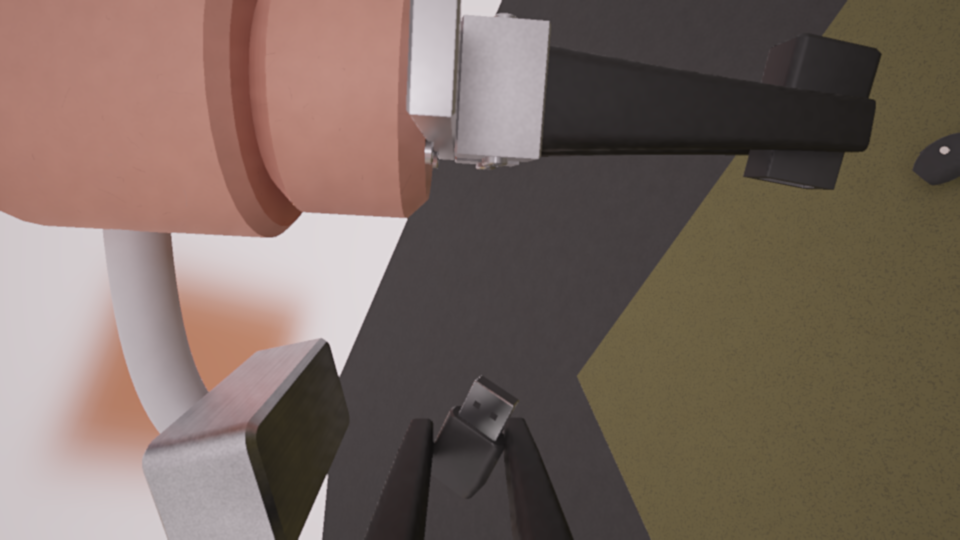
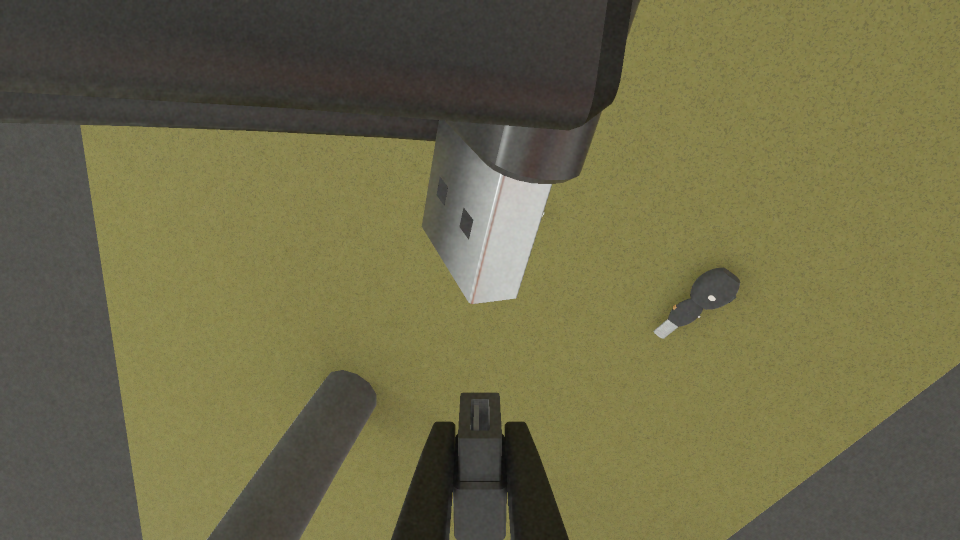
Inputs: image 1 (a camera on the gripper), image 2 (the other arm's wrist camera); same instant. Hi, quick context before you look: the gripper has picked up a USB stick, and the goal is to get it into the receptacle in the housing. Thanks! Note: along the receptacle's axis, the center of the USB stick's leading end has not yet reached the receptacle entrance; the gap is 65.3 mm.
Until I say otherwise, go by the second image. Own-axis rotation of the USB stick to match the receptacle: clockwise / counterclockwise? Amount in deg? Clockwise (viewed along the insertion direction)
clockwise, 26°
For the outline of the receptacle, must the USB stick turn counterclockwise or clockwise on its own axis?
clockwise
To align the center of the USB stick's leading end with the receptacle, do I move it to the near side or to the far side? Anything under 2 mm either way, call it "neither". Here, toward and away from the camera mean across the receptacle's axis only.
far side
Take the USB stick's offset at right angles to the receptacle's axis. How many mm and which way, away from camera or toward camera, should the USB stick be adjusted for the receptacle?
61.9 mm away from the camera.
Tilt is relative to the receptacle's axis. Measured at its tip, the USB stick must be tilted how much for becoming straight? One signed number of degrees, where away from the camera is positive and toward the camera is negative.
-13°
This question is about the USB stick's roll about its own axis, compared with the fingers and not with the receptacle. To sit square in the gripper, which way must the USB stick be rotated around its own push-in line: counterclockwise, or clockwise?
It must be rotated clockwise, by 28 degrees.
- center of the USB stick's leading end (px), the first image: (497, 390)
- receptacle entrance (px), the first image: (787, 183)
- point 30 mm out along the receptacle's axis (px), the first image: (755, 297)
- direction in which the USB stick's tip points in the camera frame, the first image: [0.39, -0.86, -0.34]
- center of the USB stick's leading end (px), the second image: (465, 261)
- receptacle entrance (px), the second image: (479, 414)
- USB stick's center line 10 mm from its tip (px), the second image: (489, 158)
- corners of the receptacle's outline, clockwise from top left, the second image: (470, 399), (489, 399), (489, 430), (470, 430)
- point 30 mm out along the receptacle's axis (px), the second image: (479, 307)
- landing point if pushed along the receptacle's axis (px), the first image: (548, 135)
